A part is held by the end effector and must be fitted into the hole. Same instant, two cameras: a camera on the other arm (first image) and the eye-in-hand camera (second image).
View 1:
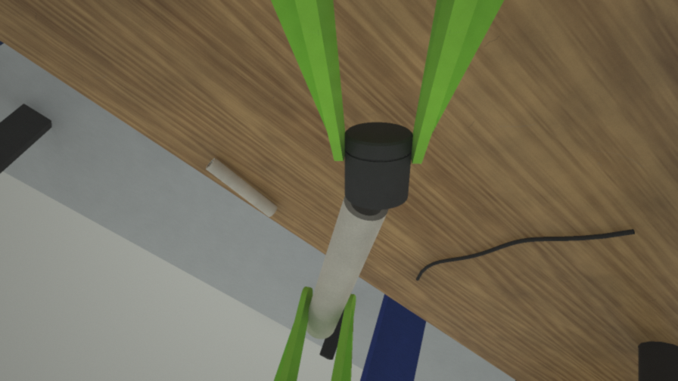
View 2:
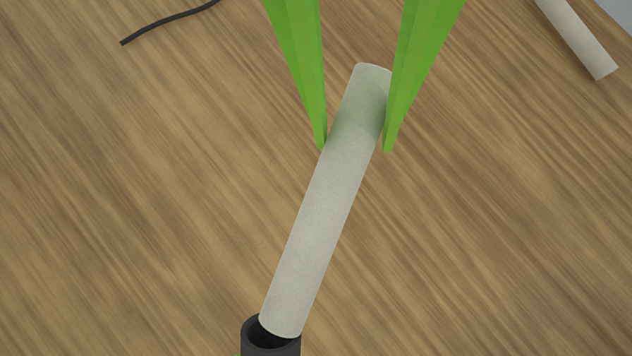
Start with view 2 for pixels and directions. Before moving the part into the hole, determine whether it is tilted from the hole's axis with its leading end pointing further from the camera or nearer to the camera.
Nearer
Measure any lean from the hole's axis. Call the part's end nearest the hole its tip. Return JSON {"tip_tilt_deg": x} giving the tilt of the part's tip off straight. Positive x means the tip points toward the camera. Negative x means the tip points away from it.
{"tip_tilt_deg": 9}
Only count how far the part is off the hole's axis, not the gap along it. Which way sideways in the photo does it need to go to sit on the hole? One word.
left
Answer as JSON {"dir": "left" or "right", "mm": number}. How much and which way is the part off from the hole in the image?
{"dir": "right", "mm": 3.5}
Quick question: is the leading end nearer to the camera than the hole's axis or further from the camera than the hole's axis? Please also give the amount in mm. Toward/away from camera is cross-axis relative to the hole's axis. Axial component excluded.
Nearer, 1.7 mm
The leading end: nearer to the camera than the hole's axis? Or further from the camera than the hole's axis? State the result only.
Nearer
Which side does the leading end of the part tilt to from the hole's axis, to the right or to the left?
Left
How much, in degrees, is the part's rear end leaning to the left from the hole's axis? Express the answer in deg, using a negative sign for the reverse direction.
-19
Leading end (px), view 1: (366, 203)
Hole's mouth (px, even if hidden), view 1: (376, 193)
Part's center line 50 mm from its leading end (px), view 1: (340, 271)
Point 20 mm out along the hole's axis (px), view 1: (374, 234)
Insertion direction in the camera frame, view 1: [-0.01, -0.89, -0.47]
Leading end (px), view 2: (280, 323)
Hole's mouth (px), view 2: (271, 330)
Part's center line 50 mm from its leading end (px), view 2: (324, 210)
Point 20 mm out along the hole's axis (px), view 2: (272, 287)
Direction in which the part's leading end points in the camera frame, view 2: [-0.36, 0.93, 0.08]
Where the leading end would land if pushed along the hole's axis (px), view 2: (279, 332)
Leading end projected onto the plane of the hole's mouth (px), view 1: (366, 193)
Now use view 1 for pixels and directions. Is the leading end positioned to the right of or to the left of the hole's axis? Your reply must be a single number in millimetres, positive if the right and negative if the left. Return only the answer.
-3.9
